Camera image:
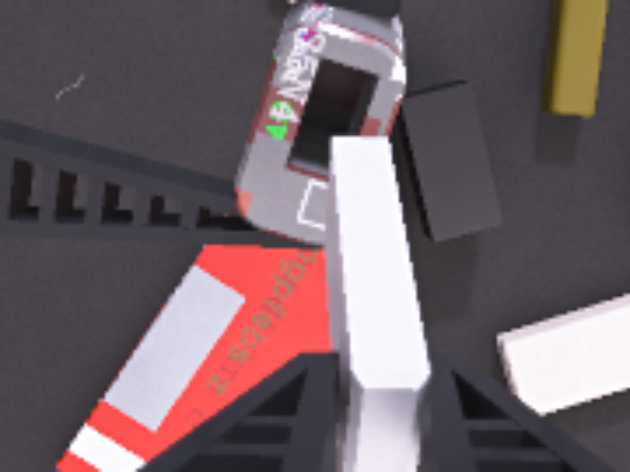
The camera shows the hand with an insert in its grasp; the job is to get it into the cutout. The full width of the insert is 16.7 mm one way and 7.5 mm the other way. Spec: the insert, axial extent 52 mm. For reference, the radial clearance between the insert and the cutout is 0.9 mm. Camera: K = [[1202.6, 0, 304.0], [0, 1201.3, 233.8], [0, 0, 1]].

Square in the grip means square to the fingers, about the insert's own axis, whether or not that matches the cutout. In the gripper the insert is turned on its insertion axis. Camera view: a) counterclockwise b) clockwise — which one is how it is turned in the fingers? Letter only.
b
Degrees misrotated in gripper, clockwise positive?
+5°
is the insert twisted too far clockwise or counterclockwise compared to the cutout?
counterclockwise
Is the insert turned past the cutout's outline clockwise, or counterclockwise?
counterclockwise
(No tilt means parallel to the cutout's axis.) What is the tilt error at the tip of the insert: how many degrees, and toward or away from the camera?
8° toward the camera
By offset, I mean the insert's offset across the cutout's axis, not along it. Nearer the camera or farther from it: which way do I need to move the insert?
Nearer the camera.
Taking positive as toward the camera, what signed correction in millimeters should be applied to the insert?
+2.6 mm
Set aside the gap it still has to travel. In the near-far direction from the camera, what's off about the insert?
It's too far from the camera.
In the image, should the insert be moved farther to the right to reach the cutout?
No
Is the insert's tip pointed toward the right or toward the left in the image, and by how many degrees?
Toward the left, 5°
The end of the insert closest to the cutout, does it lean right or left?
It leans left.
